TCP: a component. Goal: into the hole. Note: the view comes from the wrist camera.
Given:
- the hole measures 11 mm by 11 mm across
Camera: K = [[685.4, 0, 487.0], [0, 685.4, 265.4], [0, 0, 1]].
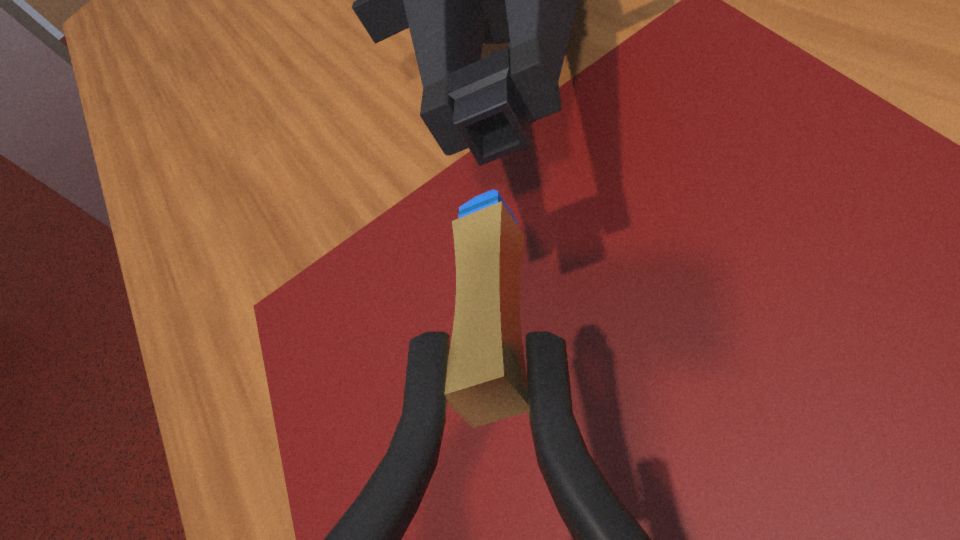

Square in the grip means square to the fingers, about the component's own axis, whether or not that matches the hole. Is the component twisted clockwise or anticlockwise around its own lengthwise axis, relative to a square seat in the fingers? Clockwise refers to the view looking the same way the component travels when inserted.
anticlockwise
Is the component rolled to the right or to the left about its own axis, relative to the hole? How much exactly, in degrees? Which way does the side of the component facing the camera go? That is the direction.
left, 2°
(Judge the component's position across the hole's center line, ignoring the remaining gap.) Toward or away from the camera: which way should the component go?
Toward the camera
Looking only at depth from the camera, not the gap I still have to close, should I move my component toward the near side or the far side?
Toward the near side.
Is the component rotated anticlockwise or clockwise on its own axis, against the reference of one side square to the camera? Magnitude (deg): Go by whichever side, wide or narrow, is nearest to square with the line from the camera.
anticlockwise, 28°
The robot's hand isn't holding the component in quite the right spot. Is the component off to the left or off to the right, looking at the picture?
It's off to the left.
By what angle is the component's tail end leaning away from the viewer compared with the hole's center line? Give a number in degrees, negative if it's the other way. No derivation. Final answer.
-1
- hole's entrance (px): (492, 135)
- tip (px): (488, 200)
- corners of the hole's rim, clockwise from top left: (464, 127), (502, 111), (520, 143), (483, 158)
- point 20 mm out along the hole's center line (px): (493, 182)
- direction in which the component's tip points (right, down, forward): [0.01, -0.70, 0.71]
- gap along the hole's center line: 22.8 mm
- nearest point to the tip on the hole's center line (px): (493, 190)
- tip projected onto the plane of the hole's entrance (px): (488, 144)
